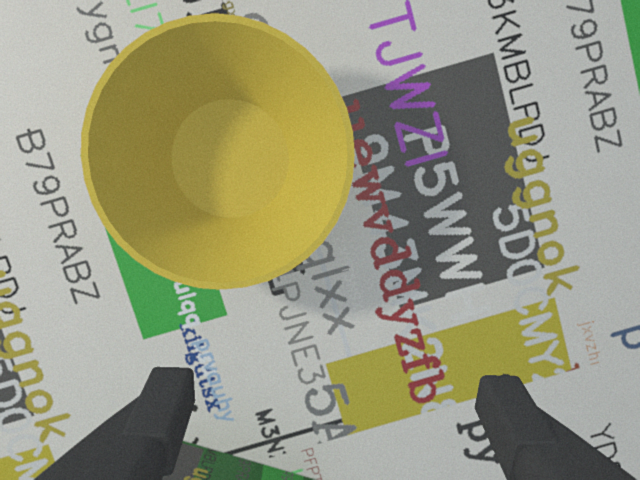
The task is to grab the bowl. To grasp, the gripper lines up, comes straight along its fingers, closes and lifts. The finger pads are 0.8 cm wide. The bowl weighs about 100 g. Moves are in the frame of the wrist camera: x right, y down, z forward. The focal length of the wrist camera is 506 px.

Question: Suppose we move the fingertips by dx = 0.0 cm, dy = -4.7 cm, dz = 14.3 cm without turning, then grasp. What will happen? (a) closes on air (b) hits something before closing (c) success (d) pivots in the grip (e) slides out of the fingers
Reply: d

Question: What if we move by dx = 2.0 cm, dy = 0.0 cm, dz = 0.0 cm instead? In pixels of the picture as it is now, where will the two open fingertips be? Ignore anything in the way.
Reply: (279, 385) and (559, 392)

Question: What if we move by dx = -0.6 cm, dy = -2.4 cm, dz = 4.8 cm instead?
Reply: (211, 274) and (414, 280)
